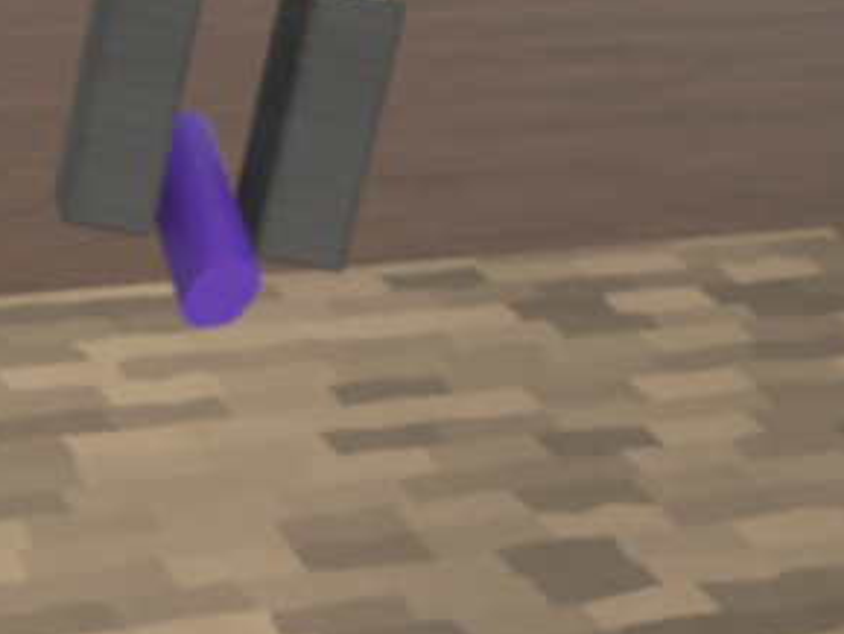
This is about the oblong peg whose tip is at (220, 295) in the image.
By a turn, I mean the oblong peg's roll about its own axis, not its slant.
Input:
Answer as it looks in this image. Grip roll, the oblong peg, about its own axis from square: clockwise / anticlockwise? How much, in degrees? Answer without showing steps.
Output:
Clockwise, 12 deg
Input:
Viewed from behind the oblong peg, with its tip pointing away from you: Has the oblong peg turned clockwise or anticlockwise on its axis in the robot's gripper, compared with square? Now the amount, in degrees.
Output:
Anticlockwise, 12 deg
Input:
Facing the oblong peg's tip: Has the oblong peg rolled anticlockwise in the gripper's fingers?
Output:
No
